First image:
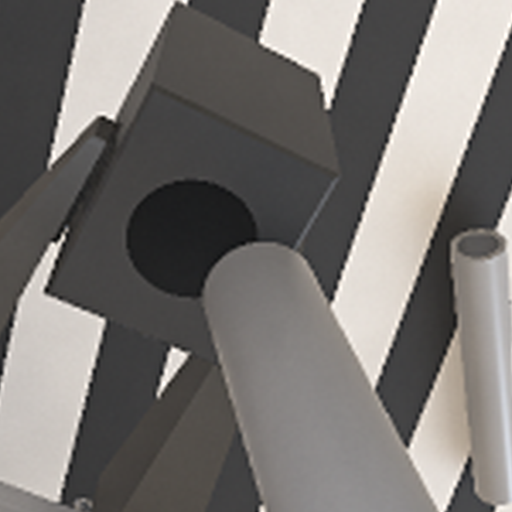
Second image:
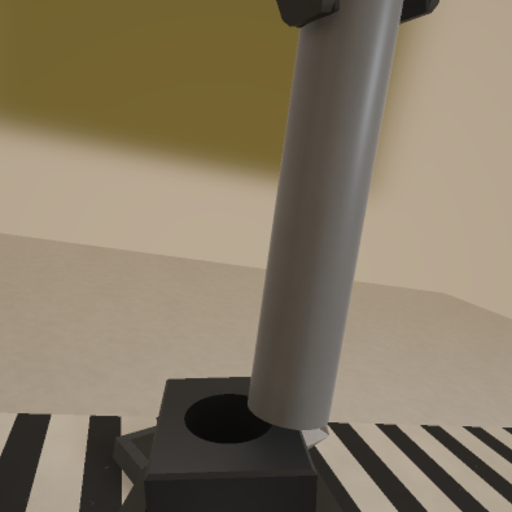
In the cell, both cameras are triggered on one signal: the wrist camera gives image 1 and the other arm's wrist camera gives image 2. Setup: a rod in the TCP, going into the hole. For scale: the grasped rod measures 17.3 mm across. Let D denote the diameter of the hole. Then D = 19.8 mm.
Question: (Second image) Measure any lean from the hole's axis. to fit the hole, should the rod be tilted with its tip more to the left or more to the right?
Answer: right
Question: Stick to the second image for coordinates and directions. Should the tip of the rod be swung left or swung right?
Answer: It should be swung right.
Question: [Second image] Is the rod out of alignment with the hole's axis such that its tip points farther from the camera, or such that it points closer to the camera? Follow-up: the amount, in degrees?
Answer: closer, 6°
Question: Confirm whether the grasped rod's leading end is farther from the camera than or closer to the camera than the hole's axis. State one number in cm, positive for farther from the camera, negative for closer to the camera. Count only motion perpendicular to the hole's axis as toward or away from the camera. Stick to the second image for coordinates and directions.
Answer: -0.10
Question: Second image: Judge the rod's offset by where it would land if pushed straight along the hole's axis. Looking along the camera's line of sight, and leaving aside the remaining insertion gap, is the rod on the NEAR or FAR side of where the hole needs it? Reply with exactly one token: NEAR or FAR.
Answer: NEAR
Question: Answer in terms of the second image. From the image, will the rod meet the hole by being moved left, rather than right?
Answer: Yes
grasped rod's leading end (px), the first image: (259, 293)
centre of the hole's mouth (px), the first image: (192, 240)
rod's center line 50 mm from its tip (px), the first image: (339, 488)
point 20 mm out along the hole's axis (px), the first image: (185, 302)
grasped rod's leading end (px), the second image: (287, 409)
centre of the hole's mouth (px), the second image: (228, 416)
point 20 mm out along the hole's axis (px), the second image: (227, 331)
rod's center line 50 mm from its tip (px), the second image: (325, 168)
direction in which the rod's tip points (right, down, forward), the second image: [-0.12, 0.98, 0.17]
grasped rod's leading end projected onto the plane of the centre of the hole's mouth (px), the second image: (287, 420)
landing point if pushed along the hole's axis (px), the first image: (259, 285)
